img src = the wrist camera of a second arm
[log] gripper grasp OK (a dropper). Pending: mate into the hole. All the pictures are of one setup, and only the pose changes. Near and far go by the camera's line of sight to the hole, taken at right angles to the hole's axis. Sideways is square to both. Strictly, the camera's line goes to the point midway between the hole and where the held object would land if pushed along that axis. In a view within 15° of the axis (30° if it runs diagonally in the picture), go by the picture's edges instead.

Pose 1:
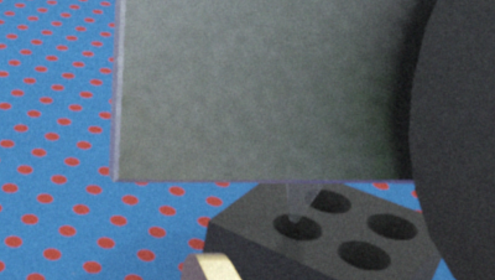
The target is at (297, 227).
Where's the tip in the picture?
(293, 220)
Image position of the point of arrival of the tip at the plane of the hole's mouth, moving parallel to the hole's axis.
(293, 220)

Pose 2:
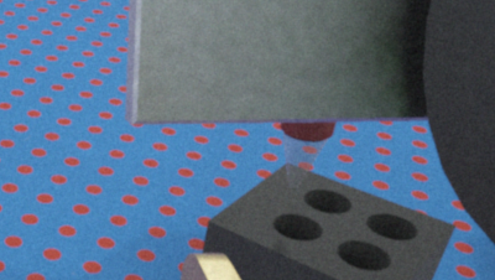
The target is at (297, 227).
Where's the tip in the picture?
(292, 186)
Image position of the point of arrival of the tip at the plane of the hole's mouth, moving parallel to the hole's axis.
(286, 210)

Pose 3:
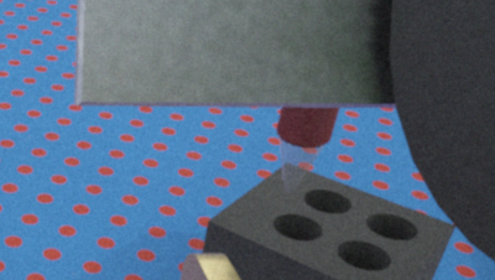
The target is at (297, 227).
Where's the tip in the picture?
(288, 190)
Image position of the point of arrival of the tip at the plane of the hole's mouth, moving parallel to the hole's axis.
(280, 220)

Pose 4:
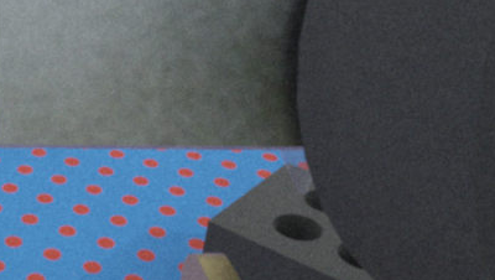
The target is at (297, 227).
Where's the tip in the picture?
(302, 191)
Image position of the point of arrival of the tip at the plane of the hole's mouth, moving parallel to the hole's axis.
(292, 228)

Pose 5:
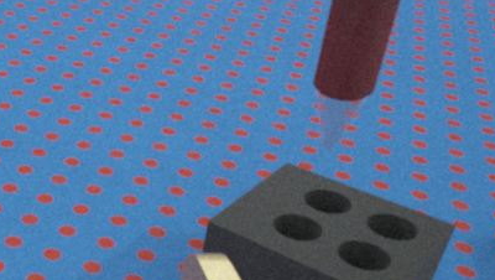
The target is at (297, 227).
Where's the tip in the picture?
(327, 147)
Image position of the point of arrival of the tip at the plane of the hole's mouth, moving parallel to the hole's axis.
(301, 237)

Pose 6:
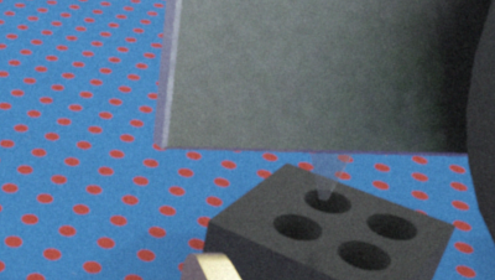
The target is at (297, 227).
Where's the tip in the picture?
(323, 198)
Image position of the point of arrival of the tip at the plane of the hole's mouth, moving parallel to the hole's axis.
(316, 222)

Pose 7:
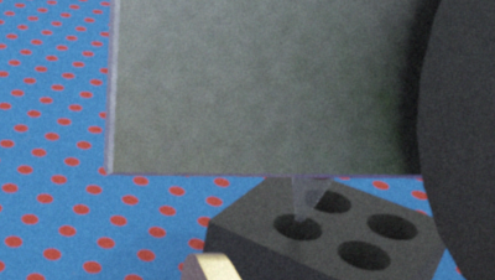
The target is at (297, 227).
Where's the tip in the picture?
(299, 219)
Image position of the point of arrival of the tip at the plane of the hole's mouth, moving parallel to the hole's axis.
(297, 227)

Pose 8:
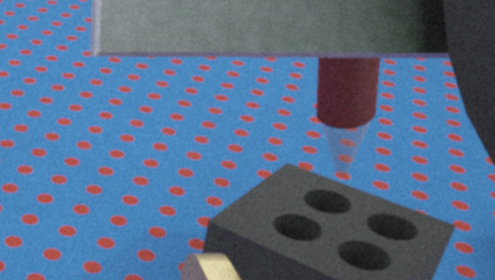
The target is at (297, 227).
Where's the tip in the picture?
(342, 172)
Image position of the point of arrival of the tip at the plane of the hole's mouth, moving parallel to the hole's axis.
(324, 228)
